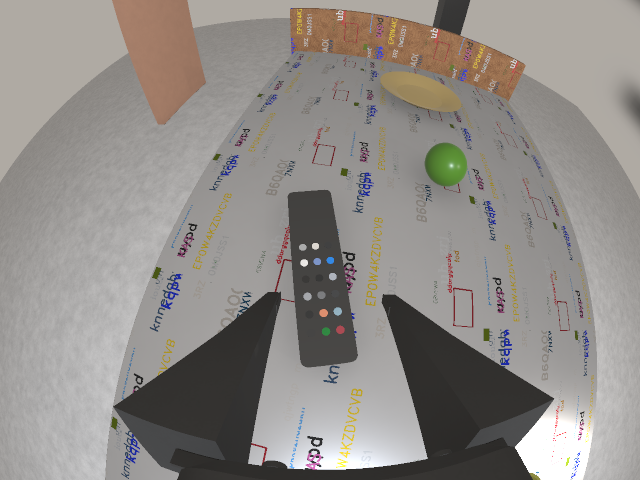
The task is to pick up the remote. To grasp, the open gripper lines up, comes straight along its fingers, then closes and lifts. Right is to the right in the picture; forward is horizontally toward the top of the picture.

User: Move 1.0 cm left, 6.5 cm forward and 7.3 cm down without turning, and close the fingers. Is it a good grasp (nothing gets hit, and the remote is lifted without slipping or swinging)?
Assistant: Yes.

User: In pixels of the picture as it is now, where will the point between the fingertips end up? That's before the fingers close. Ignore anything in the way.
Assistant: [315, 253]

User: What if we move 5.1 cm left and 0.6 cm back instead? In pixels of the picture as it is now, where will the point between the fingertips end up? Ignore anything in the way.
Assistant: [247, 305]

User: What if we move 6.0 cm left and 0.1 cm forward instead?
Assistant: [233, 293]

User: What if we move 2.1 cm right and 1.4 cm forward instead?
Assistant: [365, 276]

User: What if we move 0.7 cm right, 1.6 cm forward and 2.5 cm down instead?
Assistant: [339, 286]
